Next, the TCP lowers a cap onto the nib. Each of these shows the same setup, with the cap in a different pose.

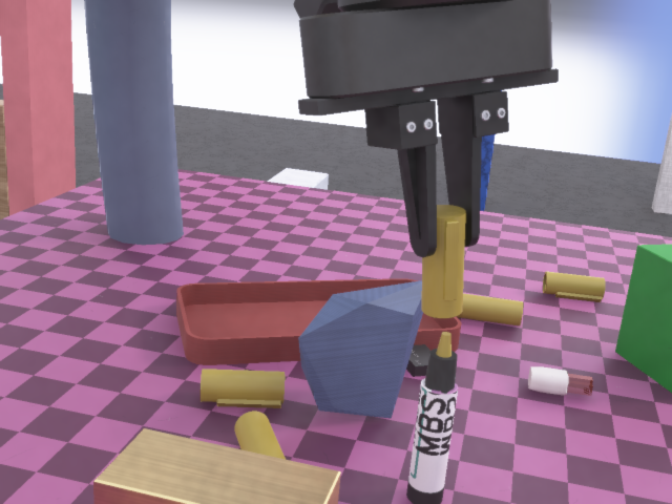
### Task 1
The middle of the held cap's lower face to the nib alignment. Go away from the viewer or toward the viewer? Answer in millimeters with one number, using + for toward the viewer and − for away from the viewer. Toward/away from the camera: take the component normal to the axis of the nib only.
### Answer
3.9
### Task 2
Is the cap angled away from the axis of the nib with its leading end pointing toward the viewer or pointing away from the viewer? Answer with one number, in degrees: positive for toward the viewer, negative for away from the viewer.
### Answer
-4
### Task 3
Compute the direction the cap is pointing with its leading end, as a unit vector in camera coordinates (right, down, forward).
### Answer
[0.03, 0.93, 0.37]

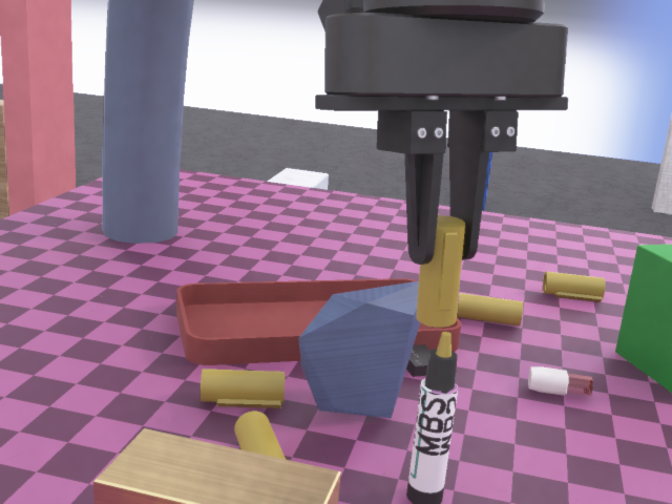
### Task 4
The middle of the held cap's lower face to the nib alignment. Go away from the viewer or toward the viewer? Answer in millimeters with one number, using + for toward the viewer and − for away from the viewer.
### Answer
7.8
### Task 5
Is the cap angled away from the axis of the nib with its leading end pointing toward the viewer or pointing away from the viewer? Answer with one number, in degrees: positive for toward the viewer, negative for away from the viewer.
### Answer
-3
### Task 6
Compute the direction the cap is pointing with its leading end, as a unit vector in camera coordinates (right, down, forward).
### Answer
[-0.03, 0.93, 0.37]

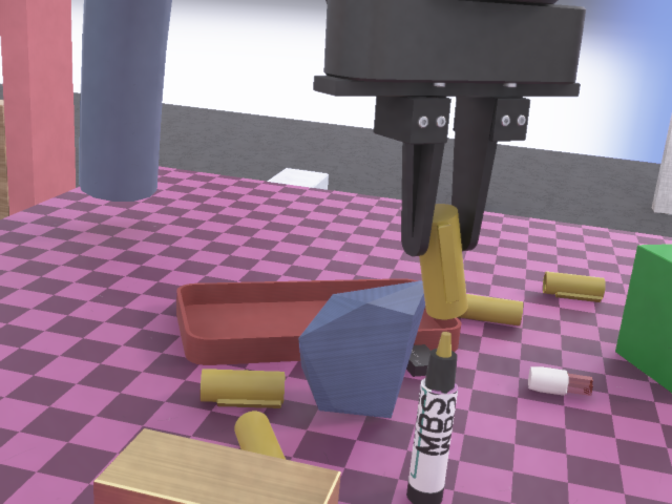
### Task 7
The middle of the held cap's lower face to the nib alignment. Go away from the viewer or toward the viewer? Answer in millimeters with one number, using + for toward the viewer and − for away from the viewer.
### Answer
-2.4
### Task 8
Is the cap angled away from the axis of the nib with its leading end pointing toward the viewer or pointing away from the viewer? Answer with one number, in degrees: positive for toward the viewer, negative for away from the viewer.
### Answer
-11
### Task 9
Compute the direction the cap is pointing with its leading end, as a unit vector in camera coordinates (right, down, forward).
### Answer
[0.16, 0.88, 0.45]

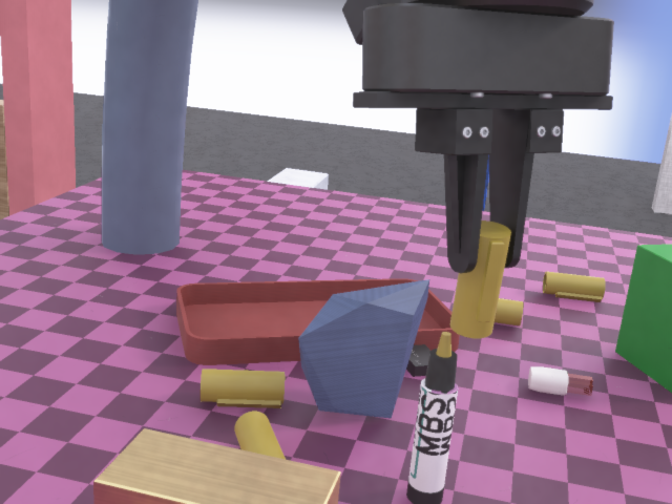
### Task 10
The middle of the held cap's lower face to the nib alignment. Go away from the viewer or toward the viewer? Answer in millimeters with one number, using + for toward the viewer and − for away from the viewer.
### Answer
-8.8
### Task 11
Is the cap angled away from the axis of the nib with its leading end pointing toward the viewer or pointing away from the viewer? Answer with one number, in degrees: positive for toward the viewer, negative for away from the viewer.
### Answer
-6
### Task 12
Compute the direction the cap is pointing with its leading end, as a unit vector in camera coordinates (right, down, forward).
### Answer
[-0.08, 0.90, 0.42]

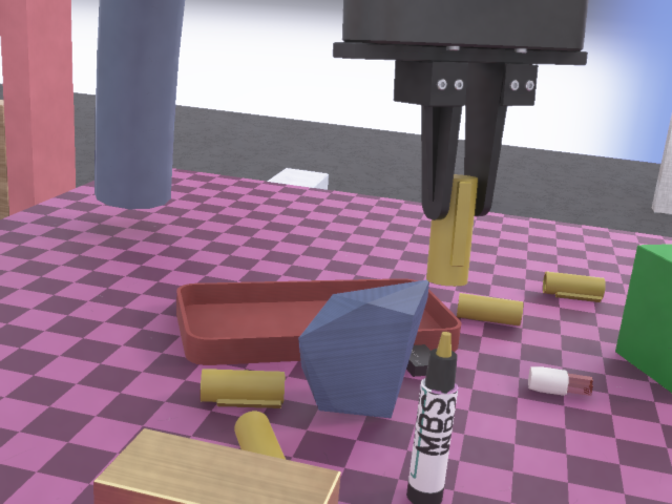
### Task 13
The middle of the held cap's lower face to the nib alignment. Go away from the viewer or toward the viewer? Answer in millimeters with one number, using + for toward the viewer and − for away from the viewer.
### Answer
3.4
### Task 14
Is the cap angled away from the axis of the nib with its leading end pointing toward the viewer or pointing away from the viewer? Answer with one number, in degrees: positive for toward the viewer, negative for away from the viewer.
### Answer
7
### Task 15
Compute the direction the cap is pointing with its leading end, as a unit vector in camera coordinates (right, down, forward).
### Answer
[-0.06, 0.98, 0.20]

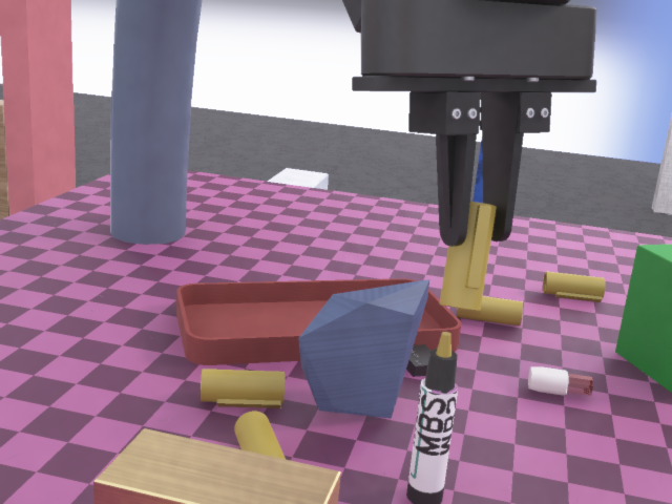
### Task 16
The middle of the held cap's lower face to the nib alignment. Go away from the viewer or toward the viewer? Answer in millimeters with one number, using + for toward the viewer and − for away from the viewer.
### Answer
2.0
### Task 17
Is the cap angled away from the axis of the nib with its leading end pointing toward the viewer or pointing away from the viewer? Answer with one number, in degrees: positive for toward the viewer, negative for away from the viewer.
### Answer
20
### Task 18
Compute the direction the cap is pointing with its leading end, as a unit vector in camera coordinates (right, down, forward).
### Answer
[-0.15, 0.99, -0.01]

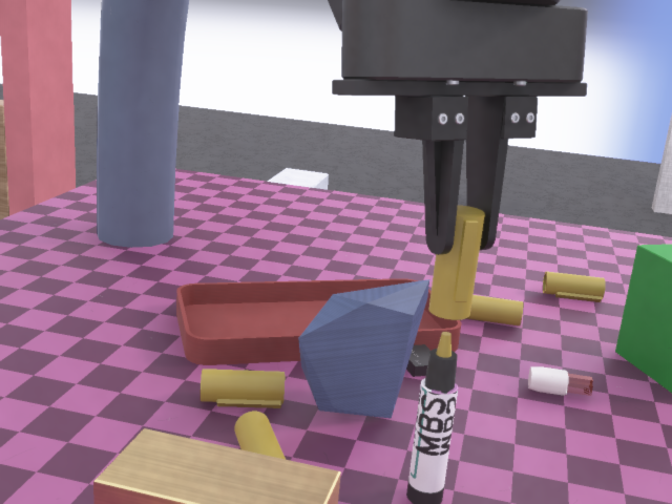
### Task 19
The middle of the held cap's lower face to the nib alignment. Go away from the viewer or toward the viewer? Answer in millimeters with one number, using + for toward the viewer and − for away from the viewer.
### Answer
0.0
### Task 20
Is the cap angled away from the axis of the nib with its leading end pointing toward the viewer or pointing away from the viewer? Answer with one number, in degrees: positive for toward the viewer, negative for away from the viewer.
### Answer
0
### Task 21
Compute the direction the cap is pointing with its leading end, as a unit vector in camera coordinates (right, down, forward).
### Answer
[-0.08, 0.94, 0.32]

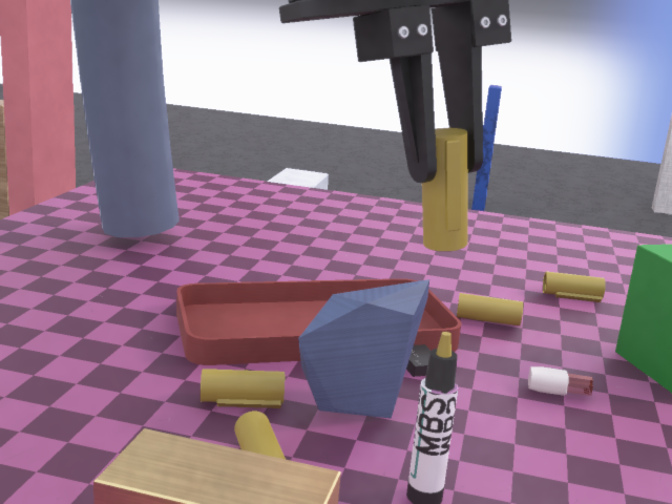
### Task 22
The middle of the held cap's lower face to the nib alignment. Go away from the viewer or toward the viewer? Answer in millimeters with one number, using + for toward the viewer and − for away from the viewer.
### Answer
-14.7
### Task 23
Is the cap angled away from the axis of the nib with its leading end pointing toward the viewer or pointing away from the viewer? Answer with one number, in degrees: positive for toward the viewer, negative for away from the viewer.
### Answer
-3
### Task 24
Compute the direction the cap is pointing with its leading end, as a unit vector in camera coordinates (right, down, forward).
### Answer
[0.06, 0.93, 0.35]
